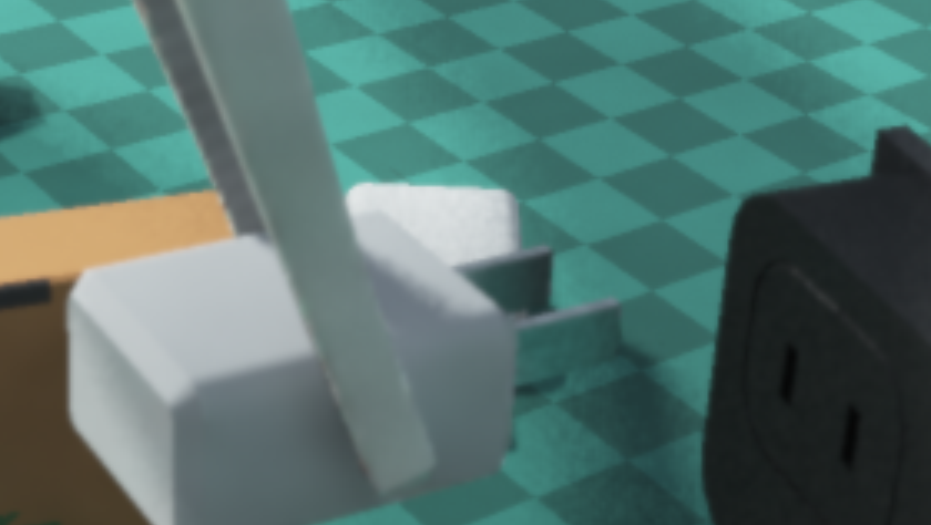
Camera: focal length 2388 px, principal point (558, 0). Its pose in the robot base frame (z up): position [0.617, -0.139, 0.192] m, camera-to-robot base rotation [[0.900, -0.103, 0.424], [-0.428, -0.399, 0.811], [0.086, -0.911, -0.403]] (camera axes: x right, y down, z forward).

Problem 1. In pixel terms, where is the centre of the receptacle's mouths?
(819, 405)
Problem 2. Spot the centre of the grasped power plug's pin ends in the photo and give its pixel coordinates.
(583, 300)
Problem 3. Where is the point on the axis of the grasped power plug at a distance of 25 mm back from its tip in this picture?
(365, 354)
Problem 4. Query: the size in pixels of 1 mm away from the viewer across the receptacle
4.7
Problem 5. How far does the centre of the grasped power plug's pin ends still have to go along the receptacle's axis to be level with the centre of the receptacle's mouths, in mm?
26.5 mm
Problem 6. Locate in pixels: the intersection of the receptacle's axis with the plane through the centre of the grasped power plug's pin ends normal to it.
(597, 450)
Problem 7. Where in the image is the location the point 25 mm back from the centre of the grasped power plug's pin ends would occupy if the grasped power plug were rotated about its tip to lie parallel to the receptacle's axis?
(353, 340)
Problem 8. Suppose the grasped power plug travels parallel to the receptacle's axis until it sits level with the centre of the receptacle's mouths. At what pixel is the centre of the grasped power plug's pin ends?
(806, 261)
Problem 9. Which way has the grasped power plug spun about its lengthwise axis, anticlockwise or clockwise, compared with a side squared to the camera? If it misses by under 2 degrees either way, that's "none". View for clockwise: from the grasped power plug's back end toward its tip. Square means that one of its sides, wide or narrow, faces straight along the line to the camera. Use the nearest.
Clockwise
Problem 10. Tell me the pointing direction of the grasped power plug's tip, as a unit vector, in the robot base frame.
[0.99, 0.11, -0.01]
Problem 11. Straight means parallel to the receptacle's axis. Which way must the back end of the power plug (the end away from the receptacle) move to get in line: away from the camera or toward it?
Away from the camera
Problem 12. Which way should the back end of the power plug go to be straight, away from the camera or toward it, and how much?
Away from the camera, 5 degrees.
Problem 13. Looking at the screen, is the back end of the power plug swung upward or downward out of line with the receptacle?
downward
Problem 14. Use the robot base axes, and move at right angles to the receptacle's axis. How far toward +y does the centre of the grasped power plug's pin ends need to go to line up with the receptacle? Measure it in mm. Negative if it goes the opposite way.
-6.3
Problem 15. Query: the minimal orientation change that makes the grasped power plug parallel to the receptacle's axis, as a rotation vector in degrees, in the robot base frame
[0, 0, -7]
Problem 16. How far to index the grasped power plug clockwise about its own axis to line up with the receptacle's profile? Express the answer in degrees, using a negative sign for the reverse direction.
3
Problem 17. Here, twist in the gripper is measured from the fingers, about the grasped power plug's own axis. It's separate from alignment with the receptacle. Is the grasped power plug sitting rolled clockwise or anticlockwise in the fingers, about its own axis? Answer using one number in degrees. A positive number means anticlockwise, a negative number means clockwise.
0
